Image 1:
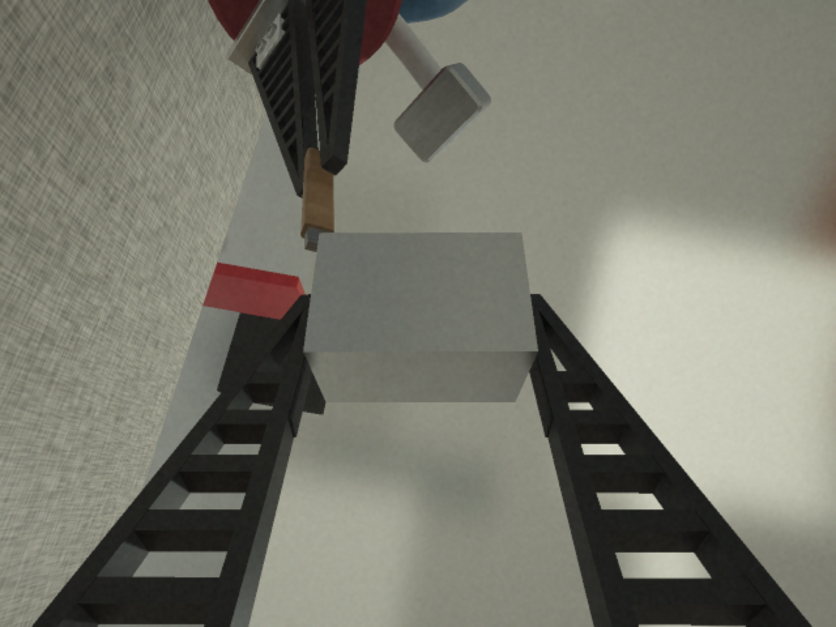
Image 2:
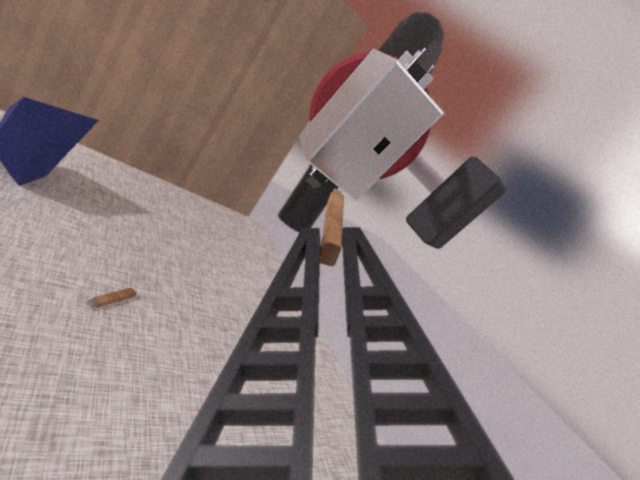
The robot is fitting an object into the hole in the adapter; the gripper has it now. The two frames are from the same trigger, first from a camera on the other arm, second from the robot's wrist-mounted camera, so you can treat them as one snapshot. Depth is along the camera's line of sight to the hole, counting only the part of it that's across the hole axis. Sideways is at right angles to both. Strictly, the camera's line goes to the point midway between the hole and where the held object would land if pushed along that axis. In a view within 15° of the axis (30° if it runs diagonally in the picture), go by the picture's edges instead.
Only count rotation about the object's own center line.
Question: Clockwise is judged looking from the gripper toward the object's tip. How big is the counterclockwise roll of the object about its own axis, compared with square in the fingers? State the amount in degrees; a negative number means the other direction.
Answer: -18
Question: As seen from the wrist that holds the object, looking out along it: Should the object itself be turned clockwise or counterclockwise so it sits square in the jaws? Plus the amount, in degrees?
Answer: 18° counterclockwise
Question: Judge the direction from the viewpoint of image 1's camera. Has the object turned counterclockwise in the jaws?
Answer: yes
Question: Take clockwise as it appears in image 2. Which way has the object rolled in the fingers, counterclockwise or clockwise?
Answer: clockwise
